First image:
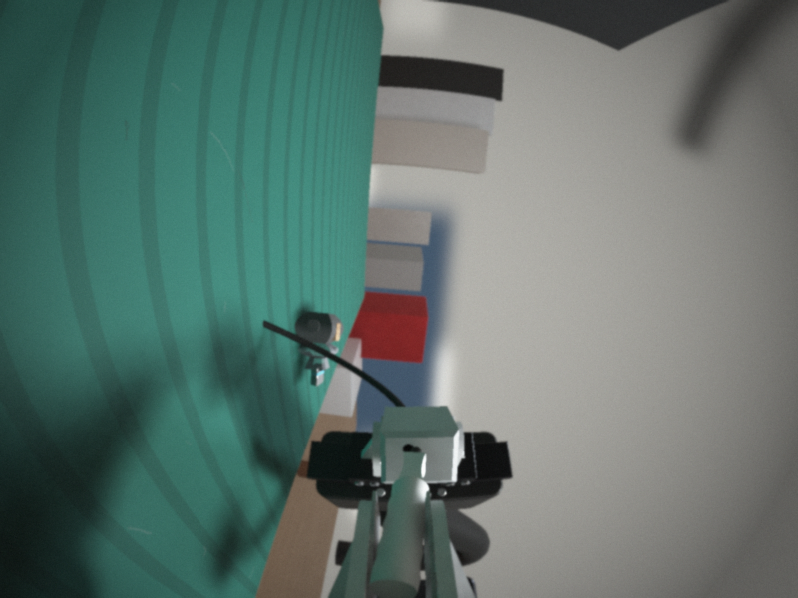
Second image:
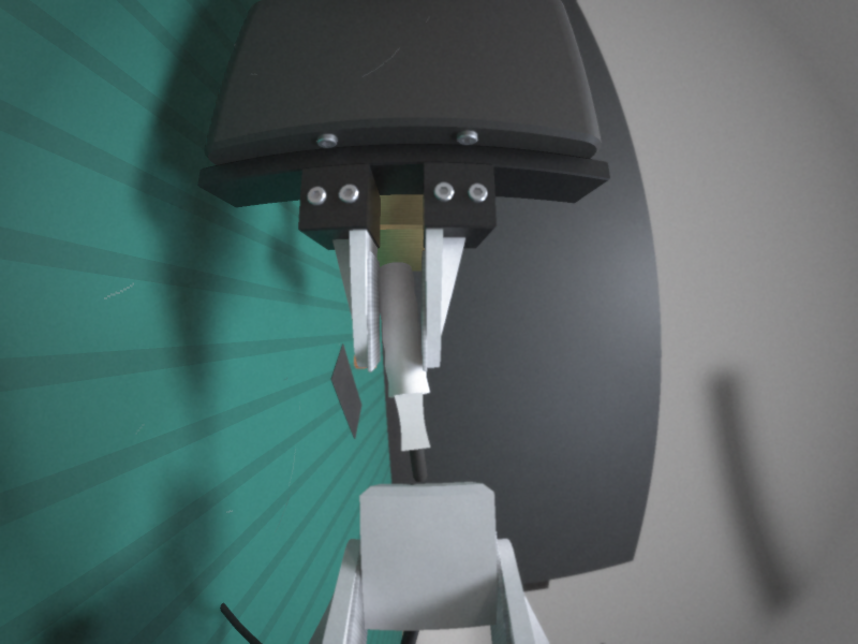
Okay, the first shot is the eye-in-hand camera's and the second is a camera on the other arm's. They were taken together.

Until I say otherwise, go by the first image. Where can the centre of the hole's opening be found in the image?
(408, 449)
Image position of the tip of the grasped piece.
(416, 448)
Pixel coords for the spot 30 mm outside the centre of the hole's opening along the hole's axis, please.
(409, 491)
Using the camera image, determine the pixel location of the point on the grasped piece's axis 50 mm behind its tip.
(398, 559)
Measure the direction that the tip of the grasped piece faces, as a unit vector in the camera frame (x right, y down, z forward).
[0.13, -0.11, 0.99]
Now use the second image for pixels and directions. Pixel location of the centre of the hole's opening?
(410, 484)
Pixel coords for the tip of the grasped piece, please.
(420, 481)
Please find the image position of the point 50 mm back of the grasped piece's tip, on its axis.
(397, 299)
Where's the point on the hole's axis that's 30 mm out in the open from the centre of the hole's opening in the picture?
(408, 375)
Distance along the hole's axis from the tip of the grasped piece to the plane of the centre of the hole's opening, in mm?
0.9 mm
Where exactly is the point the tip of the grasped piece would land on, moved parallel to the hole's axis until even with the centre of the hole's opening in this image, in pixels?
(420, 484)
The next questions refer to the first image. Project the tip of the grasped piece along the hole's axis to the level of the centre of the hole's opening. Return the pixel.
(416, 447)
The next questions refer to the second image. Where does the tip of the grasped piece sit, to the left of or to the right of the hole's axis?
Right
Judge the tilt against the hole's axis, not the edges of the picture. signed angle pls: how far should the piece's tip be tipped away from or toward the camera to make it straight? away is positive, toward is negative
-10°
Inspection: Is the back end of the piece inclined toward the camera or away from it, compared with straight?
The back end is inclined 10° toward the camera.
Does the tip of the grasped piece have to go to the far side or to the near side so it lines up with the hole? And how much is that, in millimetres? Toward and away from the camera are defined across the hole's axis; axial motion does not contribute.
Near side, 0.5 mm
